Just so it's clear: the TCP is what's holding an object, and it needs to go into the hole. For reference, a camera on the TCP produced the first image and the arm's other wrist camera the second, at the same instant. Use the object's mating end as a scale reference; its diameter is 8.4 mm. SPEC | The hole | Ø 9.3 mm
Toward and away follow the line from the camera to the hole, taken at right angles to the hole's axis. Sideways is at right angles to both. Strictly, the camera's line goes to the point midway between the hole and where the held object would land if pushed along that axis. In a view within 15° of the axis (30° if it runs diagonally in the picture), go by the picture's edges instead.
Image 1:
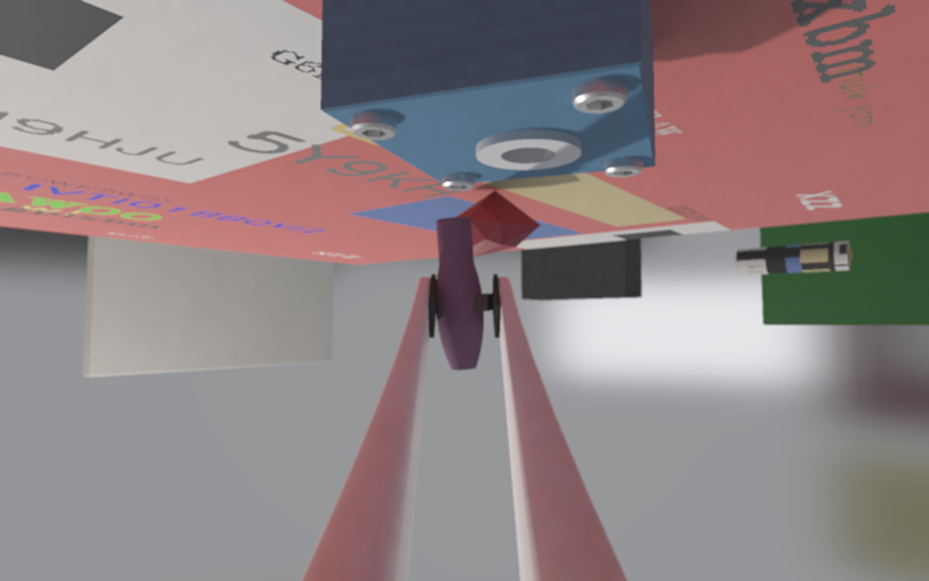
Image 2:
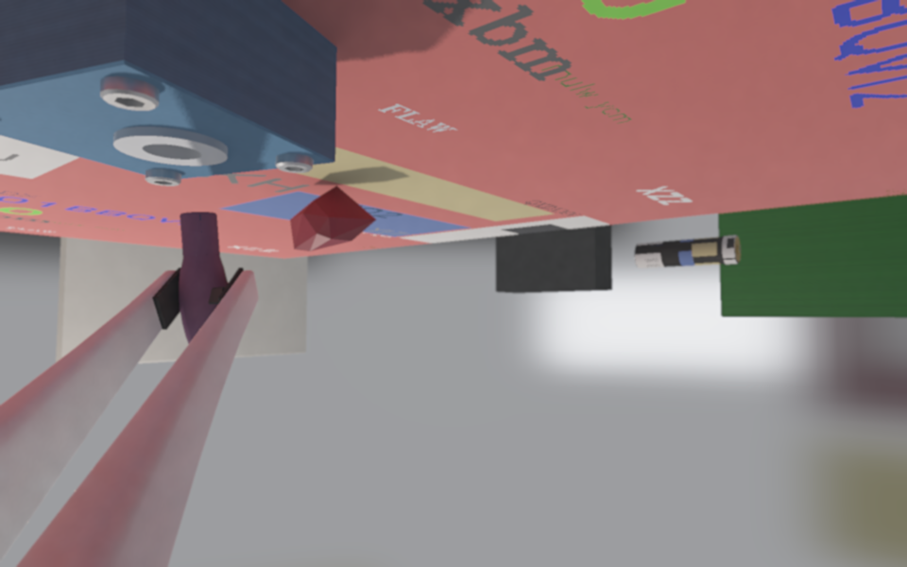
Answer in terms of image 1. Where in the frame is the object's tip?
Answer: [453, 219]
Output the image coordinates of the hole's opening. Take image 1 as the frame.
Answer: [528, 155]
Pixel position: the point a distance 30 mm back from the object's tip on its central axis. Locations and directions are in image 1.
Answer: [462, 345]
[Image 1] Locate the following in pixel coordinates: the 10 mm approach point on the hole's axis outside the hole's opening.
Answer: [528, 214]
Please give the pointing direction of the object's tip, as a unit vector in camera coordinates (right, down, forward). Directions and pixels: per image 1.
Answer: [-0.07, -1.00, -0.01]
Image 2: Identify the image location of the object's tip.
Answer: [198, 213]
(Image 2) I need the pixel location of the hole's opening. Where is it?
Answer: [172, 152]
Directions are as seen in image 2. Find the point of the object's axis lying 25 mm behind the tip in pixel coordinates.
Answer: [206, 316]
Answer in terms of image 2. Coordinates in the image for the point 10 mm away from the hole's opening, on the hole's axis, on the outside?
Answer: [170, 209]
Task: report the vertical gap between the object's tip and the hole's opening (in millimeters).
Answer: 3 mm
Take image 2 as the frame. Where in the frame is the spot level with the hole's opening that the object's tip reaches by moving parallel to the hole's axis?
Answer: [198, 199]
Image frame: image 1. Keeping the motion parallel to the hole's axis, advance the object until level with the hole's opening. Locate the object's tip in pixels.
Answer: [453, 204]
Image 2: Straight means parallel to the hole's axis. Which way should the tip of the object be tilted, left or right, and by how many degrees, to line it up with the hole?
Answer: Right, 5 degrees
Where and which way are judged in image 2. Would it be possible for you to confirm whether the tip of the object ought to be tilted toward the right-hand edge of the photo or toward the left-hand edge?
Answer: It ought to be tilted toward the right-hand edge.
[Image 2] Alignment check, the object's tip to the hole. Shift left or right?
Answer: Left
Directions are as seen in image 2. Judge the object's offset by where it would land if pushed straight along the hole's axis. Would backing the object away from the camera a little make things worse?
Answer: Yes
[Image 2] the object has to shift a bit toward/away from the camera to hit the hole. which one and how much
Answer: toward, 42 mm
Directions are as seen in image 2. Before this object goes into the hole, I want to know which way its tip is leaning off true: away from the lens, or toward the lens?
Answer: Toward the lens
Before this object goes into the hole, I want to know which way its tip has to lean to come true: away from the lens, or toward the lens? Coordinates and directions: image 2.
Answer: Away from the lens
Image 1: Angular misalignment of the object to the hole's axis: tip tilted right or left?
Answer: Left
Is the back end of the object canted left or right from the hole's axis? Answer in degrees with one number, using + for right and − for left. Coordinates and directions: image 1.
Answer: 4
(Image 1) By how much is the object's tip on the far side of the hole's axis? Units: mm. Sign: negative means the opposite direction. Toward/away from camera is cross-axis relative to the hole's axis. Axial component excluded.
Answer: 39
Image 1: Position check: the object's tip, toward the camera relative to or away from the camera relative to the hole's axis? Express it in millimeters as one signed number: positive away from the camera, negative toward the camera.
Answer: 39
